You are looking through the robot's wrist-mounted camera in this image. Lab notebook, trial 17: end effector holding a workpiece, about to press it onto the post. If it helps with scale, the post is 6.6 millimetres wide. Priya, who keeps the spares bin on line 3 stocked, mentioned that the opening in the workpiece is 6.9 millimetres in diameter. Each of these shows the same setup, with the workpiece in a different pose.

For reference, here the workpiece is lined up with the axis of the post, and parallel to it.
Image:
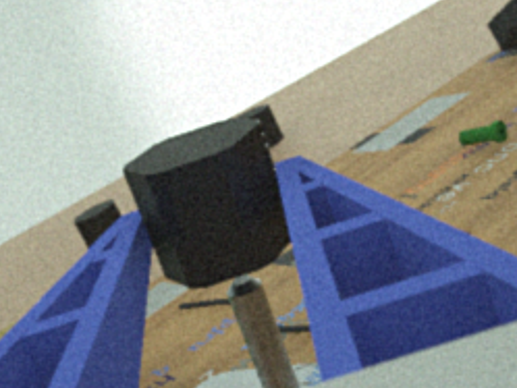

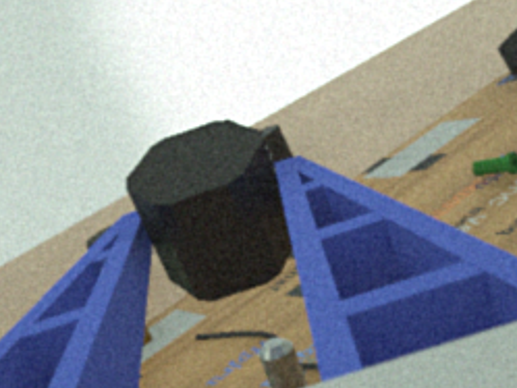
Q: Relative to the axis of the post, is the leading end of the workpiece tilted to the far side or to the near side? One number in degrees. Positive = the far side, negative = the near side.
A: 14

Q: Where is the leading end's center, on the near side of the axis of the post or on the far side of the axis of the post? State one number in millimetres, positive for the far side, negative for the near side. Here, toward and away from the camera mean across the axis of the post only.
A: 3.7

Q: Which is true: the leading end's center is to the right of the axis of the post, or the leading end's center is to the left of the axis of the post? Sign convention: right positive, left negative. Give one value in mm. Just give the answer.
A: -1.2
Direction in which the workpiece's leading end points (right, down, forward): [0.33, 0.80, 0.51]

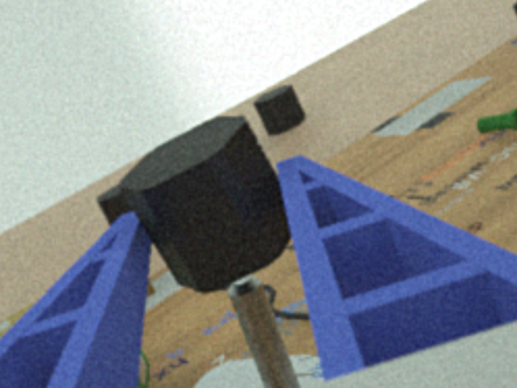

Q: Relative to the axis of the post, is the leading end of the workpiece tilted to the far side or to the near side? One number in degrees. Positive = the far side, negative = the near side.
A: 1

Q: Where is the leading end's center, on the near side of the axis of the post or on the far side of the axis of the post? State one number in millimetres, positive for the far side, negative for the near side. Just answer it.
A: -4.1

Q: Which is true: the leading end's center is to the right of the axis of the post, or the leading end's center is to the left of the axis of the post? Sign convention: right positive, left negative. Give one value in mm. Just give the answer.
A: 1.4
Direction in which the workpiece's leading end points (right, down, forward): [0.47, 0.83, 0.31]
